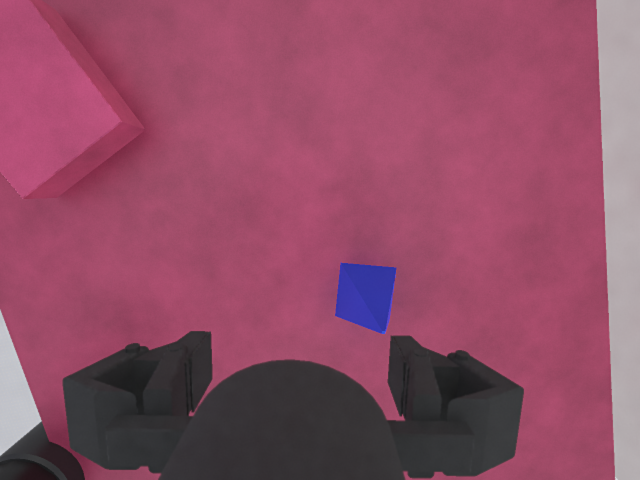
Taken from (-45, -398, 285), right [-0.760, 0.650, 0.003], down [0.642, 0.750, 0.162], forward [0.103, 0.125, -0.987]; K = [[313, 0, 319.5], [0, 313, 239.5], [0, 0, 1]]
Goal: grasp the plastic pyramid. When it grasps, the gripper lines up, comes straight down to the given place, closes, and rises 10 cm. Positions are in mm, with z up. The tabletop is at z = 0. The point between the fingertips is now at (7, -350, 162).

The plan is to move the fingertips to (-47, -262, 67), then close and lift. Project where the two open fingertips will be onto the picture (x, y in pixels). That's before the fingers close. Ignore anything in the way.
(390, 327) and (491, 329)

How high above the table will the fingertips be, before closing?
67 mm

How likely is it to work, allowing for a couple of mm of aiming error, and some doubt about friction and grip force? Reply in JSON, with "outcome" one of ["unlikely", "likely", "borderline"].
{"outcome": "unlikely"}

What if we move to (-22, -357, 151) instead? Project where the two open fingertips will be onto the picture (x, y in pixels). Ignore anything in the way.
(256, 291) and (424, 295)
